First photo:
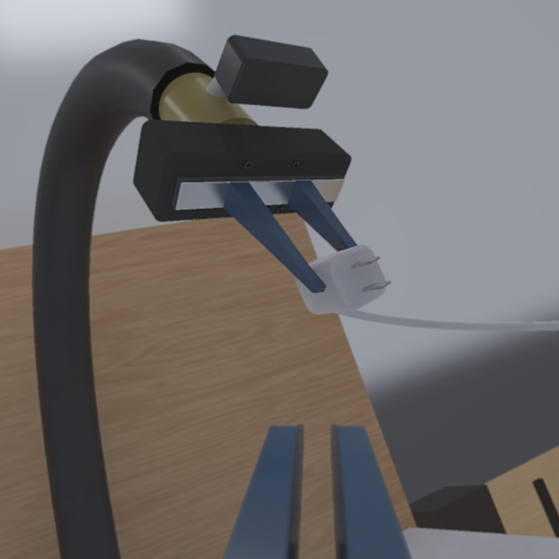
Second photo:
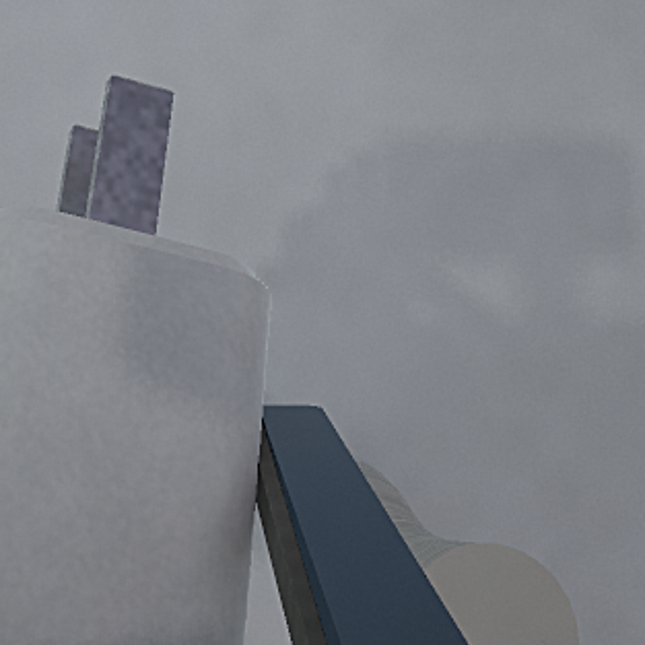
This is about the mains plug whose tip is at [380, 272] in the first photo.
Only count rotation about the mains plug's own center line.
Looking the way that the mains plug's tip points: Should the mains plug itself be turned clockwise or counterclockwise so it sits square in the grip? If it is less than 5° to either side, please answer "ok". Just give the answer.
counterclockwise

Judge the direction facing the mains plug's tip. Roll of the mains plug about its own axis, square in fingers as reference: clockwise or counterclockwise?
counterclockwise
